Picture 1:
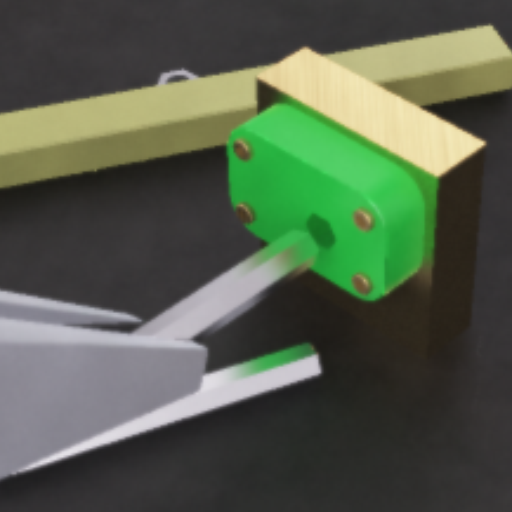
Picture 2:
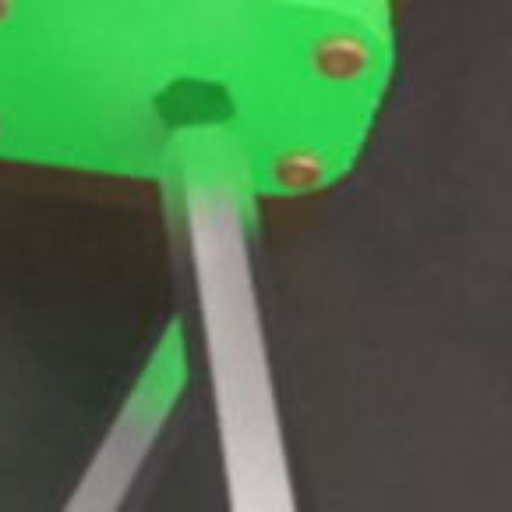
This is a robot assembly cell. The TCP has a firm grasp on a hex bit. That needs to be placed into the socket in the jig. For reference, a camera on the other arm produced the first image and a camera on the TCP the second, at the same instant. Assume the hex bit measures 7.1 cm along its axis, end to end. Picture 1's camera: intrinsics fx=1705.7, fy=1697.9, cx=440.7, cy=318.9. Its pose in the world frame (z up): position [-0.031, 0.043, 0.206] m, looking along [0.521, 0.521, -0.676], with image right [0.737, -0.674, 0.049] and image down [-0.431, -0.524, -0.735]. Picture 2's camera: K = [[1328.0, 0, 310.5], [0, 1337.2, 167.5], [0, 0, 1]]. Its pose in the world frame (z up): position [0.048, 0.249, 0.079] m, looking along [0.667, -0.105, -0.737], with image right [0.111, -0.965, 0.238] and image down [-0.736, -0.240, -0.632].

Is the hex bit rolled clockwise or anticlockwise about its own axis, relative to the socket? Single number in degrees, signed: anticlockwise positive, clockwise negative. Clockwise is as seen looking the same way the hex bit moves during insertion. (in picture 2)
13
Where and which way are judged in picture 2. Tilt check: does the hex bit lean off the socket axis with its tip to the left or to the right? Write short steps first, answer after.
Tip at (200, 151)
30 mm back along its center line: (242, 402)
If it were straight, that would be at (188, 434)
The difference has a component of 51.7 px to the right
At about 12.59 px/mm, that's 51.7 / 12.59 = 4.1 mm
Its back end leans asin(4.1 / 30) = 8° that way, so its tip points to the left
So: left
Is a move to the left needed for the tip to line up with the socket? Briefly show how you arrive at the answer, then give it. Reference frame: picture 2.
Tip at (200, 151), socket at (194, 106)
Gap along the axis ≈ 5.6 mm
Pushed straight in, it lands at (202, 107)
Its miss has a component of 8.2 px to the right
Scale that way ≈ 10.26 px/mm
Offset = 8.2 / 10.26 = 0.8 mm
So: yes
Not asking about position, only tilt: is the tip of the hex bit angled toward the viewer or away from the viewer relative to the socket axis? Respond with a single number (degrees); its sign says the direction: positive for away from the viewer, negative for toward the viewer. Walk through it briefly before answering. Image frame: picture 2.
If it were straight, the hex bit would be seen about 49° from end-on
It's seen about 41° from end-on
Its back end leans 49 - 41 = 8° toward the viewer, so its tip points away from the viewer
So: 8
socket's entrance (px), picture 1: (320, 231)
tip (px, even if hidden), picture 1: (304, 246)
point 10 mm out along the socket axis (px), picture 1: (286, 254)
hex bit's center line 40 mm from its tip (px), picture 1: (175, 331)
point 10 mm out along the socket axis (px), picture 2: (190, 185)
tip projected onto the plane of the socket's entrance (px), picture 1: (323, 233)
